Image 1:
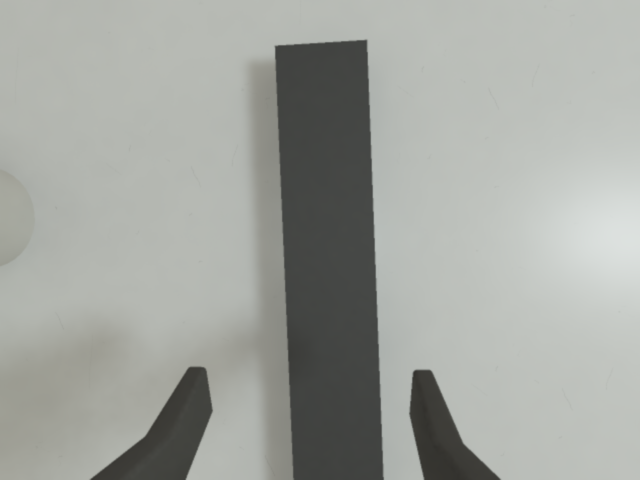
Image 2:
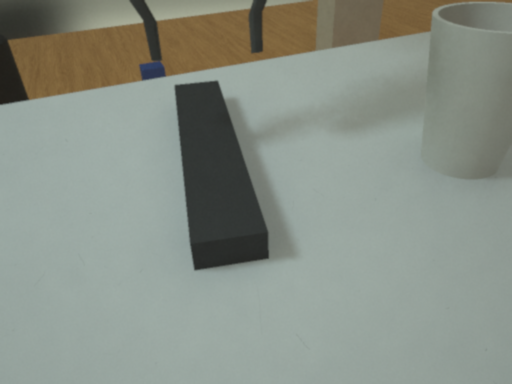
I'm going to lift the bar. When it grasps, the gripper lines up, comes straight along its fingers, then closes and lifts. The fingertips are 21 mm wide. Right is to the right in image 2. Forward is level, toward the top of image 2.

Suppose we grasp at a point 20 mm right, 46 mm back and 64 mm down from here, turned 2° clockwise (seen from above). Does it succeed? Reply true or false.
false
